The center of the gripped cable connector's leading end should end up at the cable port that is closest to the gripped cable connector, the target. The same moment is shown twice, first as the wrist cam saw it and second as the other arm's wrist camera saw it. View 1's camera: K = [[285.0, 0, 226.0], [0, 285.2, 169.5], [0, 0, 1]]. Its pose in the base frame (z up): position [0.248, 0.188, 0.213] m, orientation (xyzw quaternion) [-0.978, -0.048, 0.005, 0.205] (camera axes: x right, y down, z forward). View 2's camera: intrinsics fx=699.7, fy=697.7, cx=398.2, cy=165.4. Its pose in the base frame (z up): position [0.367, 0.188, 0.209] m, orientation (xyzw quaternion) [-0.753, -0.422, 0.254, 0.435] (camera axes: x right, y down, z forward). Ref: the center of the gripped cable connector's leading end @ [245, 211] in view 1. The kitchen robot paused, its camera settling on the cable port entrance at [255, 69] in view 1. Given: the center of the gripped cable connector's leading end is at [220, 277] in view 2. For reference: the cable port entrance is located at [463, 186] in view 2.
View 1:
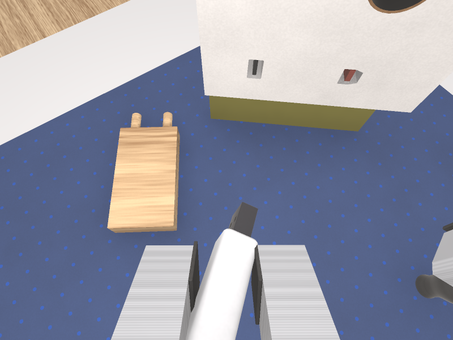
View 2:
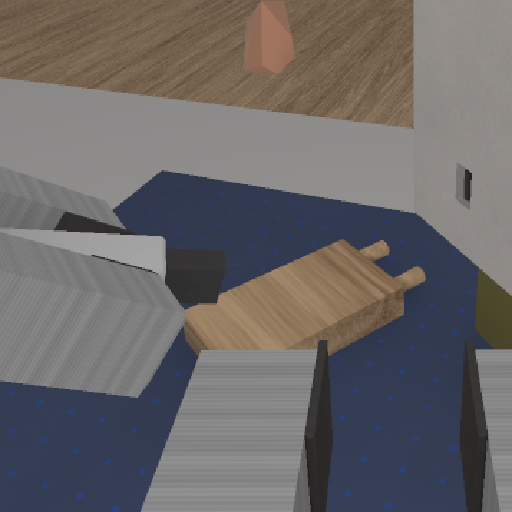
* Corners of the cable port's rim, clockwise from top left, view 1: [248, 59], [264, 60], [260, 79], [246, 77]
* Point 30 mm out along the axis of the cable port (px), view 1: [250, 132]
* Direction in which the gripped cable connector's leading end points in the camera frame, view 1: [0.28, -0.71, 0.65]
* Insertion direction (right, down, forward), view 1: [0.09, -0.91, 0.40]
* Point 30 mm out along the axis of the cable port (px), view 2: [350, 224]
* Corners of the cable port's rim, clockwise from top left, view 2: [456, 161], [471, 172], [470, 210], [455, 199]
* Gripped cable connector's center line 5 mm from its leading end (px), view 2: [194, 276]
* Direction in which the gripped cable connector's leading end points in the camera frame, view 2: [0.91, 0.10, 0.41]
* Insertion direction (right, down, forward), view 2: [0.86, -0.26, 0.44]
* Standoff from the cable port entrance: 59.5 mm
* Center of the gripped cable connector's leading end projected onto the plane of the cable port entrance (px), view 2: [463, 193]
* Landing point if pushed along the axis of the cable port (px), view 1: [254, 73]
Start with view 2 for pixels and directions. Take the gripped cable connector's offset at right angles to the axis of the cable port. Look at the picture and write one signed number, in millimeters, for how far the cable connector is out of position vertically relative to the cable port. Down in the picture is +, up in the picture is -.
+1.6 mm
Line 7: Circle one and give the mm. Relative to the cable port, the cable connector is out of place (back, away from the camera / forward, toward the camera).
Back, away from the camera, 1.1 mm
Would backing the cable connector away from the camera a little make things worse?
Yes
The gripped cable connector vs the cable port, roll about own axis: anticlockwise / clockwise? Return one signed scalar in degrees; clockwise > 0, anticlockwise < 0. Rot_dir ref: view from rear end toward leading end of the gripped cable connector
14
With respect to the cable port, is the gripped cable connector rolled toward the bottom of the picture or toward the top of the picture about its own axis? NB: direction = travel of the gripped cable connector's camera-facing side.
Down
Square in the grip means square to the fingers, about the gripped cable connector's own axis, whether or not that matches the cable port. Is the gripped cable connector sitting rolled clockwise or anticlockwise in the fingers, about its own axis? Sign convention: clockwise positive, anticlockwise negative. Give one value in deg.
18
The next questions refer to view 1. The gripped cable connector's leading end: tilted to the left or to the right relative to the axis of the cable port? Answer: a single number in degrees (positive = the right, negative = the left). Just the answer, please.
10
